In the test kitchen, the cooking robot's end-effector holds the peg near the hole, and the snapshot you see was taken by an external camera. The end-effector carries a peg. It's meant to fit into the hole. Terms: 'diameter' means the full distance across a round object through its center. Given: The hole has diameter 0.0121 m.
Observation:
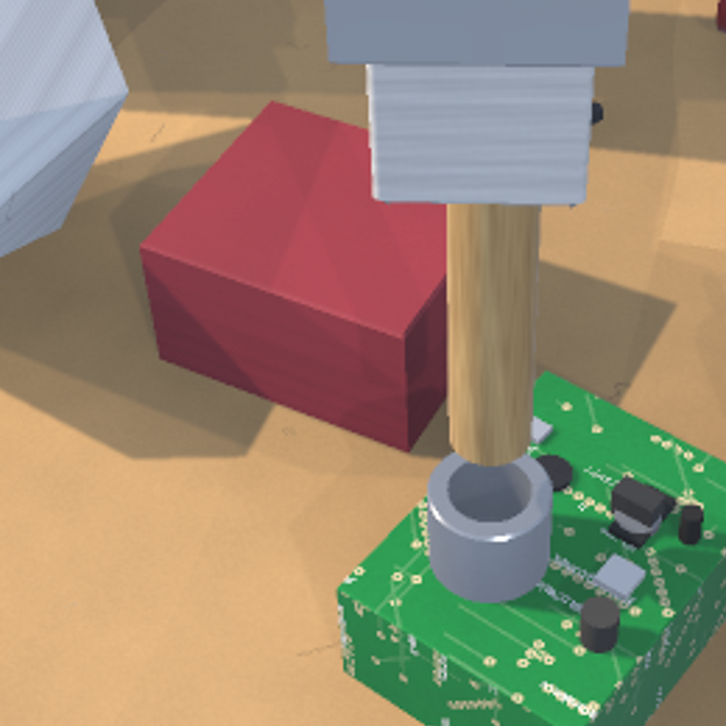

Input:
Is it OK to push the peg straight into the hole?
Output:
Yes. It's lined up and straight, so push it straight in.
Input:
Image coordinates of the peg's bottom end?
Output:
(490, 434)
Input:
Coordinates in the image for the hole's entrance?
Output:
(489, 489)
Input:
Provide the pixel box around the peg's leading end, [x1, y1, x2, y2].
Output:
[449, 404, 531, 466]
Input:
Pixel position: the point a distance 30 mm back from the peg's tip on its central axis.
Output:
(492, 276)
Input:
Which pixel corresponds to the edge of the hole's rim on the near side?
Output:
(489, 522)
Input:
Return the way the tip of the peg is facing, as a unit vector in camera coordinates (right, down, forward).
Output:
[0.06, 0.70, 0.71]
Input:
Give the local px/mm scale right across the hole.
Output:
7.0
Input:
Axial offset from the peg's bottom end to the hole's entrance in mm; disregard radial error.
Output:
12 mm
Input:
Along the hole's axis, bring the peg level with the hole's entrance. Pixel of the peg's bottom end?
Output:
(489, 489)
